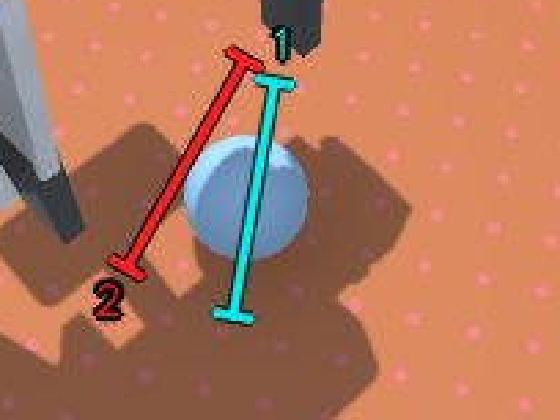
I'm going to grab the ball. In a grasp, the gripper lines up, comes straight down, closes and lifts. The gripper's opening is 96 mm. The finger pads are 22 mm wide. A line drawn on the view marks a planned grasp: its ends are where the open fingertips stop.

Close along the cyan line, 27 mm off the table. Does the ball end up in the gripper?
Yes
